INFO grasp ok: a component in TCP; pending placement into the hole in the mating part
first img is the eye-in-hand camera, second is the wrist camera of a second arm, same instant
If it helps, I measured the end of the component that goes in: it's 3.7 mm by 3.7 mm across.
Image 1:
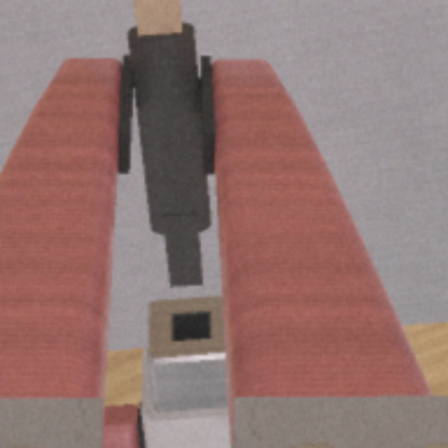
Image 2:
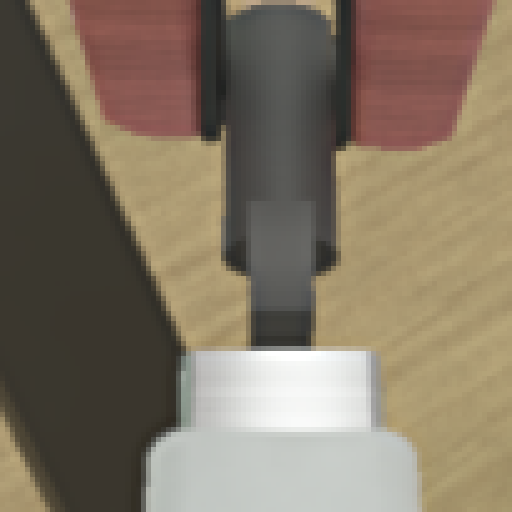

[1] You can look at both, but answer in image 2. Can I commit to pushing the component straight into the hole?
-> Yes. It's lined up and straight, so push it straight in.

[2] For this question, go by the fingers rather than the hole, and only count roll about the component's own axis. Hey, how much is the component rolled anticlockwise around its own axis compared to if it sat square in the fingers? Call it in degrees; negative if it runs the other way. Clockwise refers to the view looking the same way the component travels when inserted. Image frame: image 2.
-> 0
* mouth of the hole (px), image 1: x=191, y=325
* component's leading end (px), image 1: x=186, y=275
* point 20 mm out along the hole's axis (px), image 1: x=177, y=191
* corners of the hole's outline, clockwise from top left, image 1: x=173, y=314, x=208, y=312, x=209, y=337, x=173, y=340
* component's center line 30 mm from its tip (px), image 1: x=163, y=52
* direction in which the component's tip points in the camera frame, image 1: [0.07, 0.86, 0.51]
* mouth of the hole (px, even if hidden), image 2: x=281, y=423
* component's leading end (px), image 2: x=281, y=335
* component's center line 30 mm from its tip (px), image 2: x=279, y=47
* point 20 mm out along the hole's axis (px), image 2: x=280, y=207
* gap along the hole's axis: 7.7 mm
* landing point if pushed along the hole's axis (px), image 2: x=282, y=424
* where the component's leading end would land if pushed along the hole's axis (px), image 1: x=191, y=325
